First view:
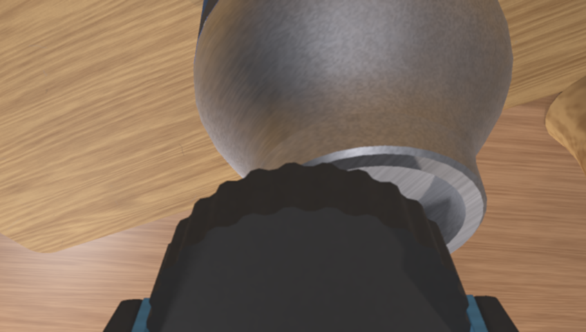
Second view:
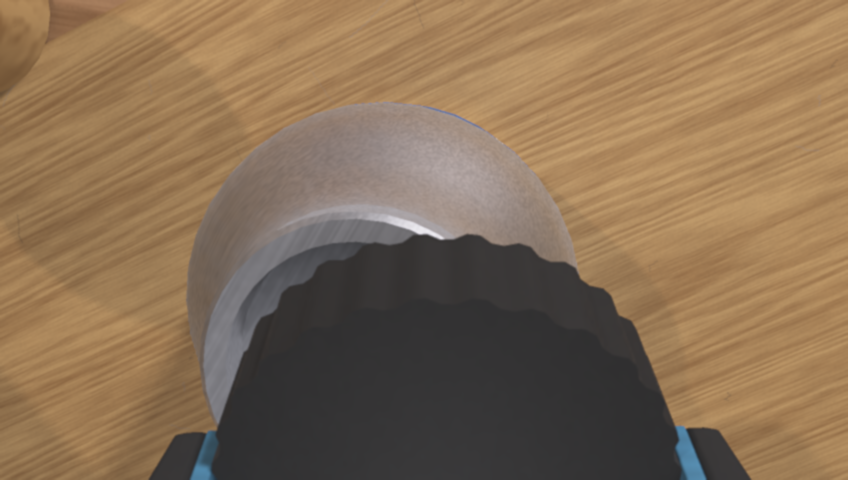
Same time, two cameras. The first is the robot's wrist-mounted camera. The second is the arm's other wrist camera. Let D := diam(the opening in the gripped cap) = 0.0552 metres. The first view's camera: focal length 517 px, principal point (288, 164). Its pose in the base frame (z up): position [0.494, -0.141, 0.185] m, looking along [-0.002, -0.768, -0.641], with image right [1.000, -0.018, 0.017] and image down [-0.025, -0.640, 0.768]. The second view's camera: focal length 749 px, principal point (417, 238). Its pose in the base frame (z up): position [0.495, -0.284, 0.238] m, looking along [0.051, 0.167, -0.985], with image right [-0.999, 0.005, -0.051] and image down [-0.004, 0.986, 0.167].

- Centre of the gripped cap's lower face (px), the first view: (306, 285)
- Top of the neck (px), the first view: (368, 226)
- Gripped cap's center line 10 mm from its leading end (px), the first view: (307, 321)
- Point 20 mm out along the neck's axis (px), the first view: (379, 309)
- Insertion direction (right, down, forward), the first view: [-0.02, -0.77, 0.64]
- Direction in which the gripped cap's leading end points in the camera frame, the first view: [0.02, -0.50, 0.87]
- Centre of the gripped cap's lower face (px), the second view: (443, 411)
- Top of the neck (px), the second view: (355, 371)
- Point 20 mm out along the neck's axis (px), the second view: (336, 420)
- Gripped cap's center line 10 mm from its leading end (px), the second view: (444, 464)
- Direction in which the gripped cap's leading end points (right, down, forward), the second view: [0.02, -0.50, 0.87]
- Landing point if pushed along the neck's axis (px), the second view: (445, 376)
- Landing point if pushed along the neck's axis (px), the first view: (303, 226)
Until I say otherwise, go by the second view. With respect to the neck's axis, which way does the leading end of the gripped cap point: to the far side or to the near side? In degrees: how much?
Near side, 19.6 degrees
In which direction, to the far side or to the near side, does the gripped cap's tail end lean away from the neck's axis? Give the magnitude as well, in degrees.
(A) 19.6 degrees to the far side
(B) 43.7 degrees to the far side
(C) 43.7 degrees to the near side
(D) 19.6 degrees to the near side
A
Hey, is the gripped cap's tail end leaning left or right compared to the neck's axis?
Right
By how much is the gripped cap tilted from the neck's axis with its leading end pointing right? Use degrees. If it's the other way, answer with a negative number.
-5.7
